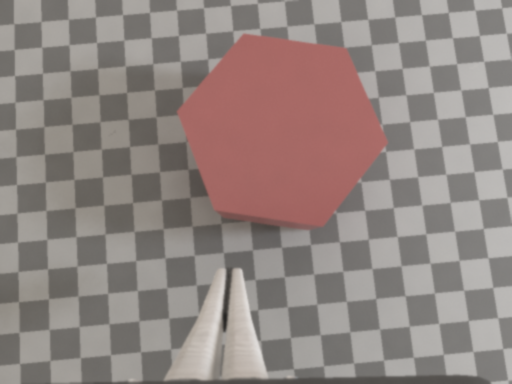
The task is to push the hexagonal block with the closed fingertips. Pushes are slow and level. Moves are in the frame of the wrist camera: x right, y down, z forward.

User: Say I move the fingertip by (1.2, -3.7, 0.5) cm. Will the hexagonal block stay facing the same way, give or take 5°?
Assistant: Yes.

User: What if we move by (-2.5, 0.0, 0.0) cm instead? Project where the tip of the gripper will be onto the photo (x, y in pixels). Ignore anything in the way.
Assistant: (165, 276)

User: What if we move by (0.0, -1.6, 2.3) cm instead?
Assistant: (233, 227)
